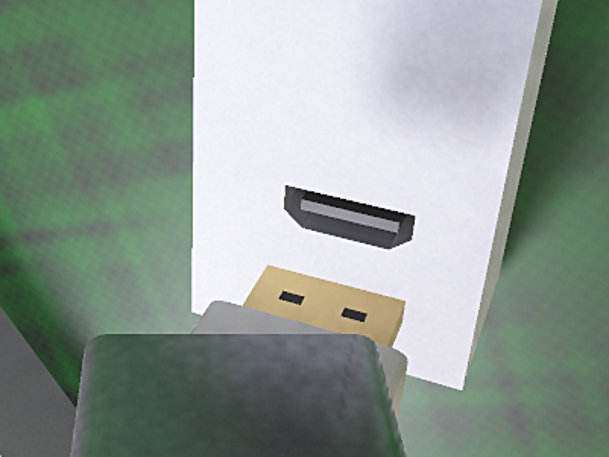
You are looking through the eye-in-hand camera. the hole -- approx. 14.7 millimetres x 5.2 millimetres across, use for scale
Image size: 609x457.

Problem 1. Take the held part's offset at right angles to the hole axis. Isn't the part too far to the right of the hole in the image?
Yes
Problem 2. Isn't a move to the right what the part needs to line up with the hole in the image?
No
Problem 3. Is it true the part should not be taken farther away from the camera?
No
